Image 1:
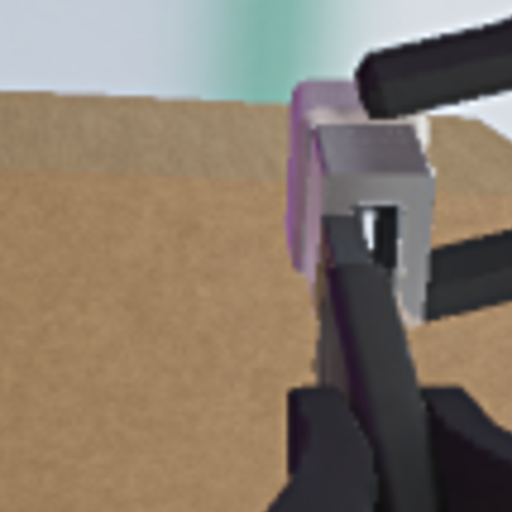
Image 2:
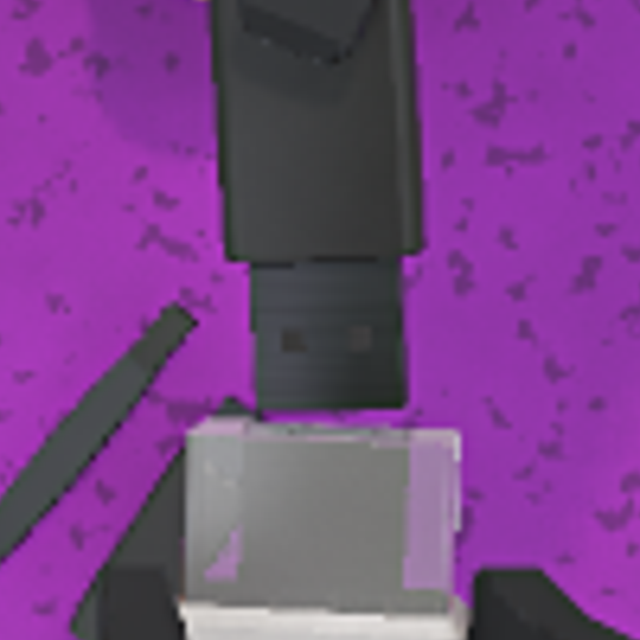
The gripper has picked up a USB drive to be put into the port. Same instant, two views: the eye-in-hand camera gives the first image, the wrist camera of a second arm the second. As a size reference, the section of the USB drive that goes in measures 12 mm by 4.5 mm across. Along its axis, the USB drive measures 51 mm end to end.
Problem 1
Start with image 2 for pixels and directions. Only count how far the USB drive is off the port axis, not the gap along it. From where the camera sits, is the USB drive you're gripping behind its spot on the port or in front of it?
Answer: Behind

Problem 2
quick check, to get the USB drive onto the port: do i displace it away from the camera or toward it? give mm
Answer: toward the camera, 5 mm

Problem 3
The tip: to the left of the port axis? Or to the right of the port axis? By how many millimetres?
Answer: 0 mm
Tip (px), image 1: (336, 258)
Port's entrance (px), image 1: (374, 252)
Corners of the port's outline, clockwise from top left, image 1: (355, 204), (401, 204), (393, 299), (349, 299)
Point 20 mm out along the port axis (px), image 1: (399, 346)
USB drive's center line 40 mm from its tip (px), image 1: (389, 491)
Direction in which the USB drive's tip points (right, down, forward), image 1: [-0.03, -0.66, 0.75]
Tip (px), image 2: (333, 409)
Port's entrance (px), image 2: (327, 432)
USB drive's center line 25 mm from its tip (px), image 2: (316, 93)
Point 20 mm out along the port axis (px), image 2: (334, 173)
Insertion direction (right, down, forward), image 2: [-0.01, 0.98, 0.19]
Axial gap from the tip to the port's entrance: 1 mm
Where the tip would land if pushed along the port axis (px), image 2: (332, 426)
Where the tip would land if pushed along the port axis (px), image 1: (335, 252)

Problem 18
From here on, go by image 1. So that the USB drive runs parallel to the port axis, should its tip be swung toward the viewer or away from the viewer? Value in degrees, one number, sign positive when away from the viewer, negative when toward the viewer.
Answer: 4.7

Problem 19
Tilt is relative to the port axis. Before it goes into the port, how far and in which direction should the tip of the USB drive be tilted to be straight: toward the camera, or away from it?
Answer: 4.7° away from the camera
